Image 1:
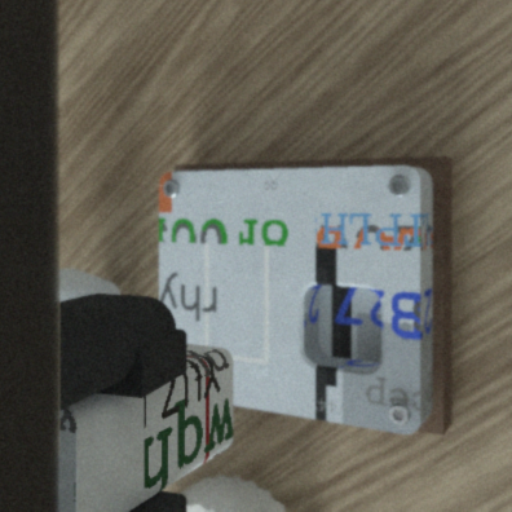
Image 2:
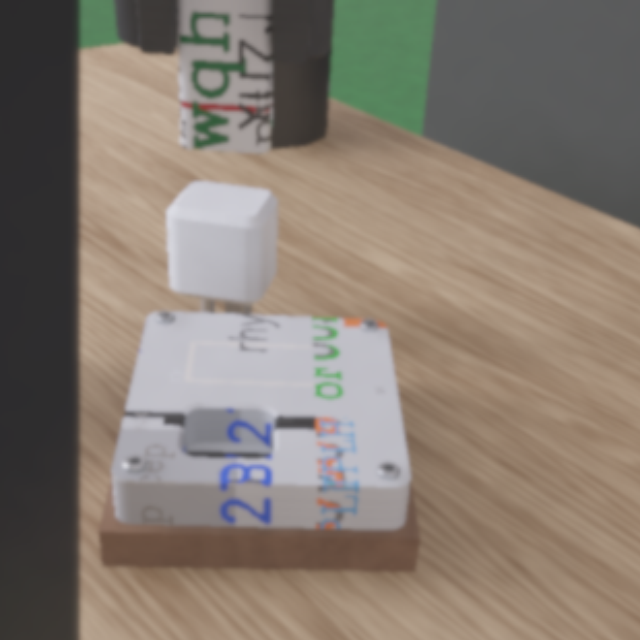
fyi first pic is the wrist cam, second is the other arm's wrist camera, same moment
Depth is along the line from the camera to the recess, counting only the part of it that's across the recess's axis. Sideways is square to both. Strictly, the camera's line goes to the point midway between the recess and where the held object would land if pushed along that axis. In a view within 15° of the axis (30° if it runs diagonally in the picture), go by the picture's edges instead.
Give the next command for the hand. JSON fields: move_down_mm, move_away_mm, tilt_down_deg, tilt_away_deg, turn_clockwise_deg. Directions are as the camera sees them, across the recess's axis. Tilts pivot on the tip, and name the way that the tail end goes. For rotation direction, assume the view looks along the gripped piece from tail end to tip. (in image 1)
{"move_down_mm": 0.7, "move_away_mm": -1.5, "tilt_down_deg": 0, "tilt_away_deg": 0, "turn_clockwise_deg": 0}
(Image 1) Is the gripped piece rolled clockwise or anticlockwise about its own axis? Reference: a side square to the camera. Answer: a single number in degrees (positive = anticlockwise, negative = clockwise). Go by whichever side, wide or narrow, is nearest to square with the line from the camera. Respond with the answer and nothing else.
-27
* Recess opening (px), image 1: [340, 327]
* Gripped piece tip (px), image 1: [190, 392]
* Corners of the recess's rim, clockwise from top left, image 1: [302, 284], [380, 289], [380, 373], [302, 363]
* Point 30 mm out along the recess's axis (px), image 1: [296, 347]
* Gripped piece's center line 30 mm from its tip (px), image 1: [79, 443]
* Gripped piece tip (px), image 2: [227, 136]
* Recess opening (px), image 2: [229, 429]
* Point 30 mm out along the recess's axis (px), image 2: [228, 326]
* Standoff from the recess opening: 75 mm
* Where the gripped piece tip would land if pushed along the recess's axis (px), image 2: [228, 426]
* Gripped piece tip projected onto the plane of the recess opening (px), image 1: [334, 327]
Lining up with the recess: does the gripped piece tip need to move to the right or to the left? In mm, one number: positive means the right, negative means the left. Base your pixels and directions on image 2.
0
